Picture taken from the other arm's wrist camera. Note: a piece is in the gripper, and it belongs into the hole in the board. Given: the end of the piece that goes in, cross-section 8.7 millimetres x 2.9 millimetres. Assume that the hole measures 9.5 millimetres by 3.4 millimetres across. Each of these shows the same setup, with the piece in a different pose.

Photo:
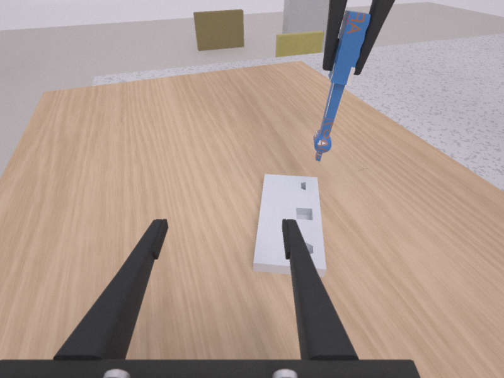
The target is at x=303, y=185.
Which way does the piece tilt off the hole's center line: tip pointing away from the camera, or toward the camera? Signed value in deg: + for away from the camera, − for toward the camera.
-7
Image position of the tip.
x=317, y=158
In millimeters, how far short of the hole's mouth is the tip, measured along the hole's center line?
25 mm

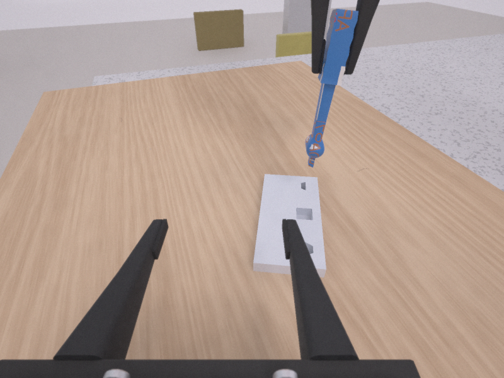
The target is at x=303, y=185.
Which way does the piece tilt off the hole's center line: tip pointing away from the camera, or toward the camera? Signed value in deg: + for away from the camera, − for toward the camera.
-11
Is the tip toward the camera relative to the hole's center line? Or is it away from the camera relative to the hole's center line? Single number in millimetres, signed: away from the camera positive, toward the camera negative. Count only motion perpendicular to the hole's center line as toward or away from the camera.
-11
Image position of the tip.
x=310, y=164
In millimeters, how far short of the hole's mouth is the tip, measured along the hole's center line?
27 mm

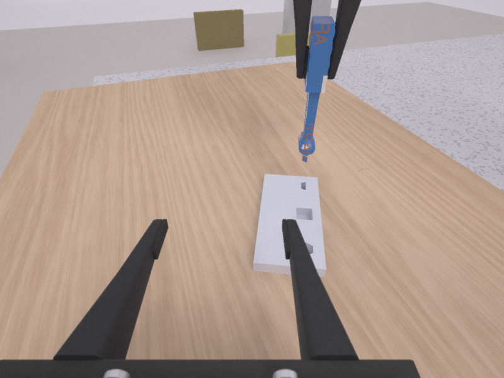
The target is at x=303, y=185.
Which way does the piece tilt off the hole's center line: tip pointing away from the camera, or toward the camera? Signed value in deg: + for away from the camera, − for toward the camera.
2
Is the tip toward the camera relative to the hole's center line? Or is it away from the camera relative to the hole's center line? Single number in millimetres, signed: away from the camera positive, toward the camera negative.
3
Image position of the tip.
x=304, y=158
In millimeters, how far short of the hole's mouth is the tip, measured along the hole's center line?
22 mm

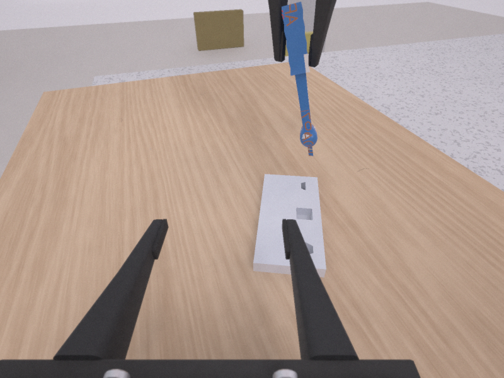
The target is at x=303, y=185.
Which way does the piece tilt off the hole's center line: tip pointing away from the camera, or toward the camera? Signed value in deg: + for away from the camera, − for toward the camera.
-11
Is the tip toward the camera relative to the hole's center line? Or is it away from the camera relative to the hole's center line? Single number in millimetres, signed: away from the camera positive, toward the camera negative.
-3
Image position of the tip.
x=310, y=154
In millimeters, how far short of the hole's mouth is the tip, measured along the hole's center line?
30 mm

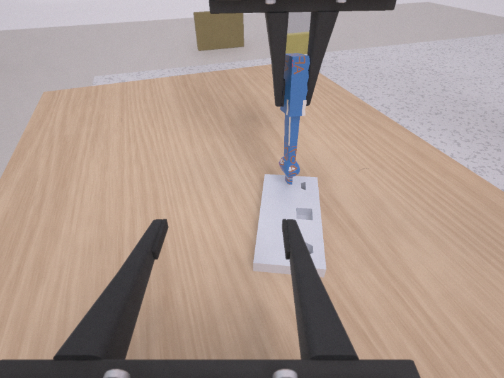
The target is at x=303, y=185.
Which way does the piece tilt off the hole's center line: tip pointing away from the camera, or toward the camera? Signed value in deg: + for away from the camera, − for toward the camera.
-10
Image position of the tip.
x=288, y=182
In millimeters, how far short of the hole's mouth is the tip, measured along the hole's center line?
3 mm

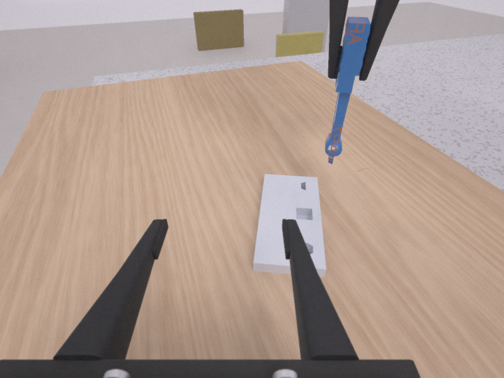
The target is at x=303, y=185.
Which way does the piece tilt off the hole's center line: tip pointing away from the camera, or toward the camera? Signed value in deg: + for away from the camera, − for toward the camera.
0
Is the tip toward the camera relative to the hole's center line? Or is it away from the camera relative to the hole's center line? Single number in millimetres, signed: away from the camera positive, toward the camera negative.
5
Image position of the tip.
x=330, y=160
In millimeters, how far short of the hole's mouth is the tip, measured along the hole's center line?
21 mm

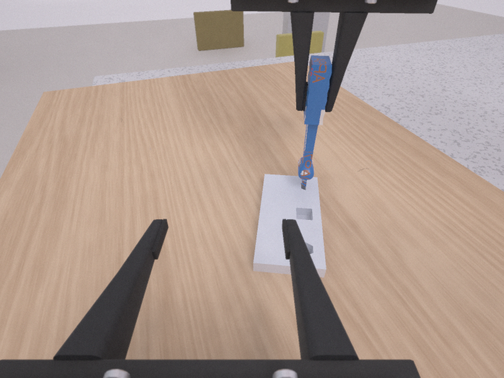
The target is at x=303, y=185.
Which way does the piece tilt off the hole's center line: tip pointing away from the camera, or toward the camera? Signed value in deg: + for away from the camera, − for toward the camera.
0
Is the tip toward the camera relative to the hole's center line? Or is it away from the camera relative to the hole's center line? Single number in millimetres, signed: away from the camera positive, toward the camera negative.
0
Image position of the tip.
x=303, y=182
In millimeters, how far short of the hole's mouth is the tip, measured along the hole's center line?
3 mm

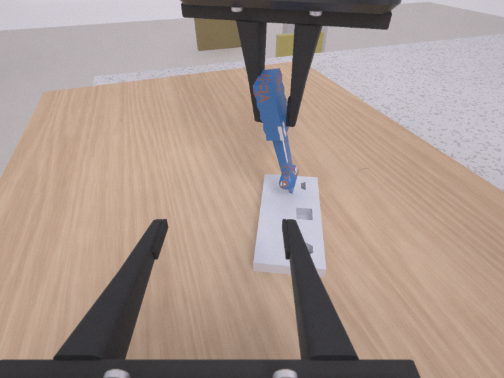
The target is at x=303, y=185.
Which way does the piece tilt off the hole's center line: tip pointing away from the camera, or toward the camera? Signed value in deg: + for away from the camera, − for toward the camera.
8
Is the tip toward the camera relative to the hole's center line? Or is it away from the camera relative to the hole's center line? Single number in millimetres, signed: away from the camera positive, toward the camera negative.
-9
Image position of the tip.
x=291, y=189
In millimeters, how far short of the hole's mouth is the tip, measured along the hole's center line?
2 mm
